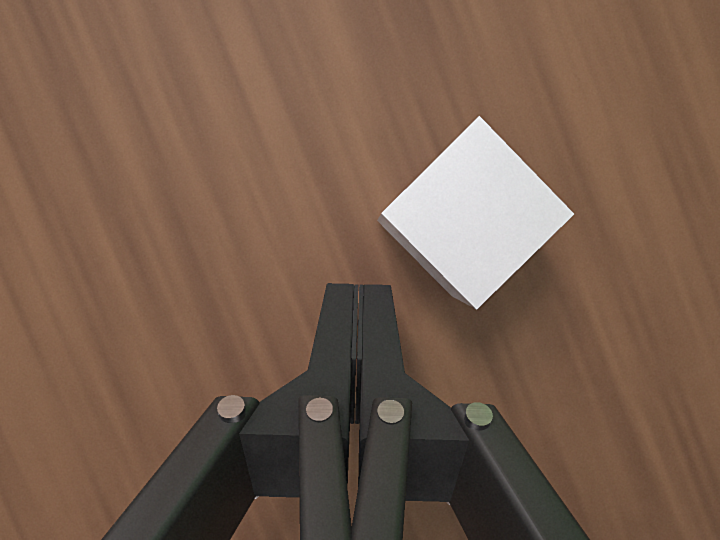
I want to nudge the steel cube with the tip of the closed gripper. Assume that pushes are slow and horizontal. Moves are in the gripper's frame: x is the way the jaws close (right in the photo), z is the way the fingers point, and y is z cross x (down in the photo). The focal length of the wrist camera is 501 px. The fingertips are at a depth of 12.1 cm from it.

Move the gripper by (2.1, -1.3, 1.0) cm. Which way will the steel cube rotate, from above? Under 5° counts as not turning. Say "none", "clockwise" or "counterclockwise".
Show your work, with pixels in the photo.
The push goes from (357, 319) to (445, 254).
In the photo, it goes mostly right.
The center of mass is at (463, 217). Projected to the push's height, it's at (459, 218).
The push's line passes below the center of mass.
Pushing right, below the center of mass, turns it counterclockwise.
Answer: counterclockwise
